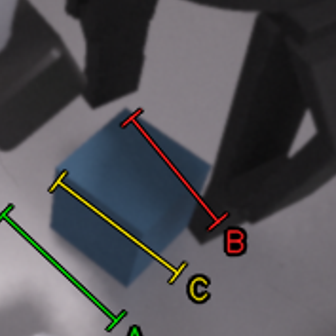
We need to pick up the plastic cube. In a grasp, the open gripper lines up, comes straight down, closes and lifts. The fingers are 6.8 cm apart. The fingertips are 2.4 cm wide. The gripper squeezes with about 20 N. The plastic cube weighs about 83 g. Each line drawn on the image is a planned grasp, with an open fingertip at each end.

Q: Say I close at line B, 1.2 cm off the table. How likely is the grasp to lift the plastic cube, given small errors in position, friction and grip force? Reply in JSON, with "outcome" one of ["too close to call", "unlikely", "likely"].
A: {"outcome": "unlikely"}
